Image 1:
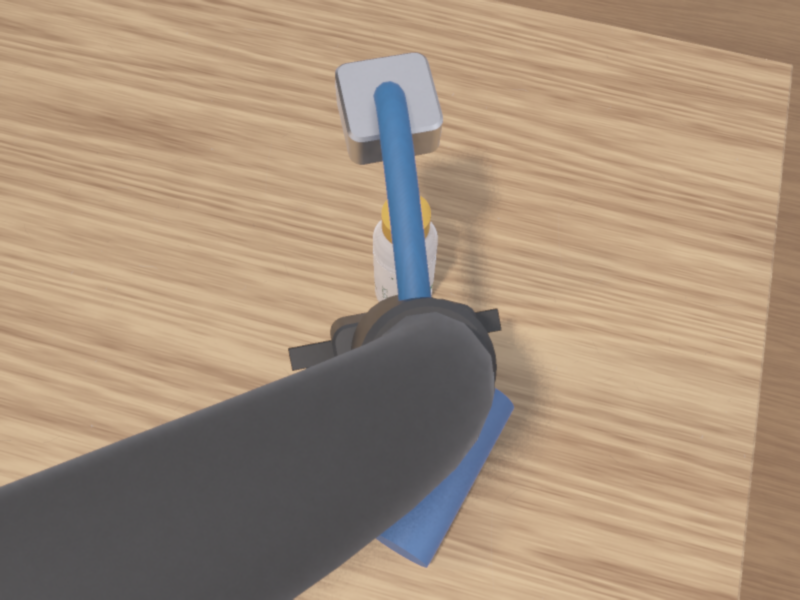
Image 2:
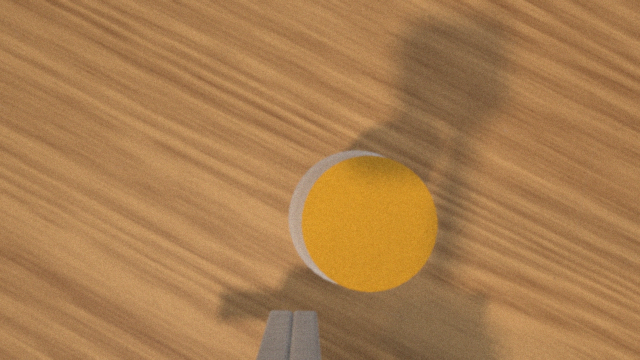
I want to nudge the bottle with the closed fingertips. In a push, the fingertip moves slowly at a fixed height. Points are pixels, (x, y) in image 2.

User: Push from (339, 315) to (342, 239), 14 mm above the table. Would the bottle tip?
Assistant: No.
